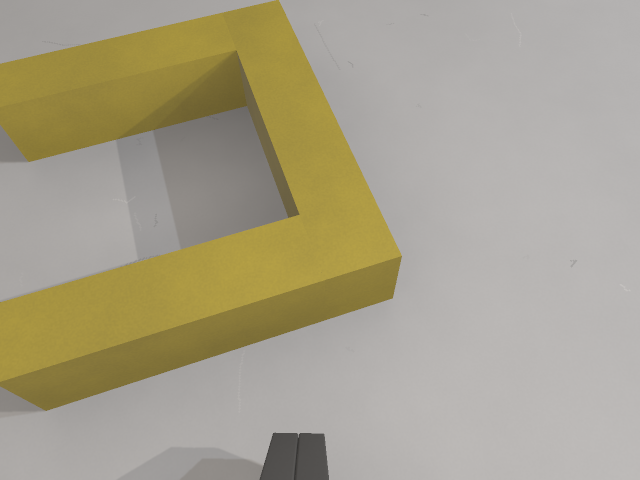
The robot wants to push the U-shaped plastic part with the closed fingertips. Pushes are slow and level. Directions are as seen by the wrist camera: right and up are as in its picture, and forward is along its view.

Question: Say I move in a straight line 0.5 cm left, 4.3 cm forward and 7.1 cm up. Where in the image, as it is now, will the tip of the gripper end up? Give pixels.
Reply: (289, 208)

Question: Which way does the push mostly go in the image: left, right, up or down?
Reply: up

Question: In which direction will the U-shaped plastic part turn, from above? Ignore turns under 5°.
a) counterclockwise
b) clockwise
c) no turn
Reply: a

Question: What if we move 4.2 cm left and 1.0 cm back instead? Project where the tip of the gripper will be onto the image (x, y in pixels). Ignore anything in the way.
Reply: (136, 470)
